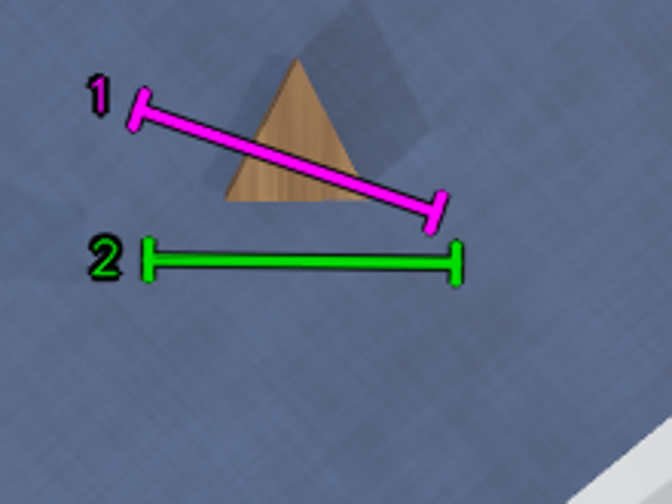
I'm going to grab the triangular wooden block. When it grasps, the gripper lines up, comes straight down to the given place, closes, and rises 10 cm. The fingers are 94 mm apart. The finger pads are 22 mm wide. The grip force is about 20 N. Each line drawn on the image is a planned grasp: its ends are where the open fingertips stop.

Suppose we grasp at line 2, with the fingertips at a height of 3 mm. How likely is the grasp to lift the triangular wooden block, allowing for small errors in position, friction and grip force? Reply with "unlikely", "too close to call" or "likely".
unlikely
